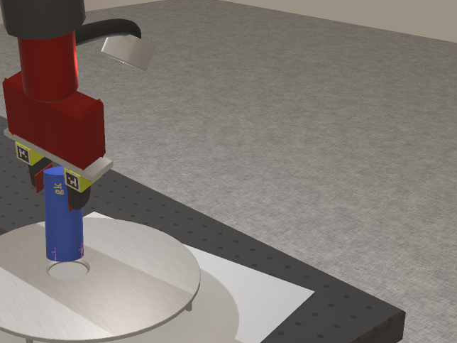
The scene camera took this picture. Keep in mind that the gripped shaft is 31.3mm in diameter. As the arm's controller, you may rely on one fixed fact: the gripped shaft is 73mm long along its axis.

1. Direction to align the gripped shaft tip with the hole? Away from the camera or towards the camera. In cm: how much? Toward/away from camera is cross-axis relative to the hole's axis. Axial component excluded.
away, 0.2 cm

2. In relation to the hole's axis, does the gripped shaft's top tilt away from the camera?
yes

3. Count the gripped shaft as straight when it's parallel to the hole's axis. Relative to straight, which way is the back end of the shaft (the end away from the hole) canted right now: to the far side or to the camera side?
Far side
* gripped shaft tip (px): [65, 255]
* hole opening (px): [68, 268]
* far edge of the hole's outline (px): [67, 258]
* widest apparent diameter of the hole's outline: 39 px
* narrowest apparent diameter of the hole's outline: 20 px
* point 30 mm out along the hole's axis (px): [67, 236]
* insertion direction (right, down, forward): [0.00, 0.95, 0.30]
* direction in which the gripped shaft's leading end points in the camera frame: [0.02, 0.99, 0.15]
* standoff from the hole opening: 1.4 cm
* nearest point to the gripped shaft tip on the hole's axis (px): [67, 254]
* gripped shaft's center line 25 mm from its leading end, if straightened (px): [64, 228]
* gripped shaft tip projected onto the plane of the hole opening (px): [65, 269]
